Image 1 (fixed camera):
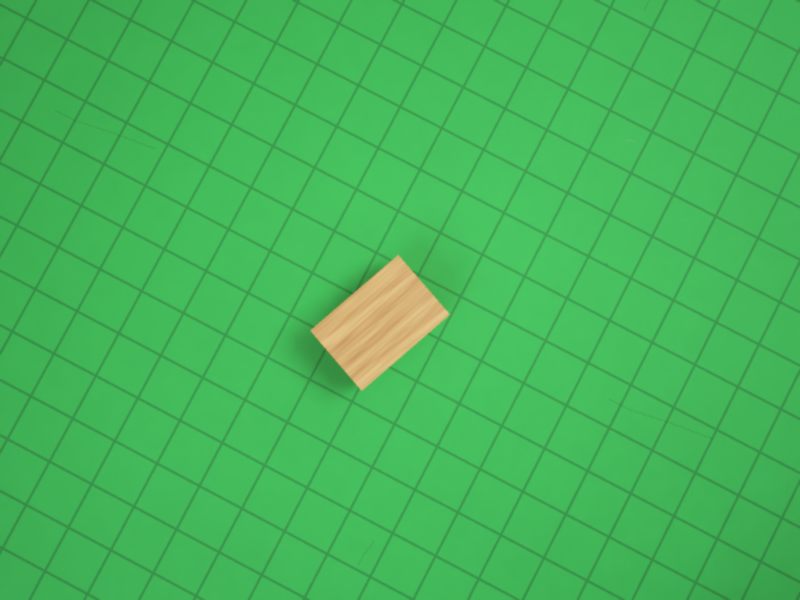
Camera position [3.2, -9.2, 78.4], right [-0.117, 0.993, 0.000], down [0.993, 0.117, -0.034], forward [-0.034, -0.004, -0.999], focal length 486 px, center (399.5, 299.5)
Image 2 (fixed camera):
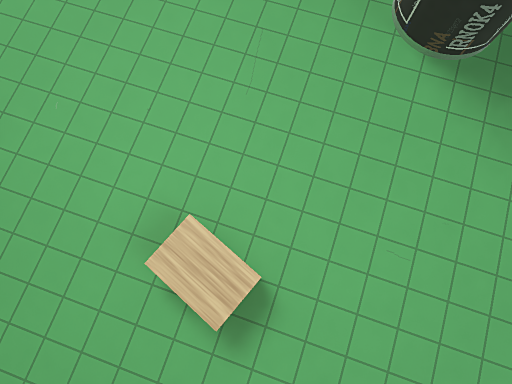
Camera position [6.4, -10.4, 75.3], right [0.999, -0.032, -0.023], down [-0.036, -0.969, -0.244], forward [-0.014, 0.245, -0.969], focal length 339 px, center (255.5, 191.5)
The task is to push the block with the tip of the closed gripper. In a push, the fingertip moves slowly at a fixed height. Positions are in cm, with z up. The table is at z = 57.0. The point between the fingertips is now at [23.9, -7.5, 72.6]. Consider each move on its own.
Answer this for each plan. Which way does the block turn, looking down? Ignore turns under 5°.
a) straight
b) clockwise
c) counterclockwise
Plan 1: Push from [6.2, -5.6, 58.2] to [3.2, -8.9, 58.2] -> c
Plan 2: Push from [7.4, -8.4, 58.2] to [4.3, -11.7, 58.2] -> b
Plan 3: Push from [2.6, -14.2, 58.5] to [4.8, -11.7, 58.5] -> c
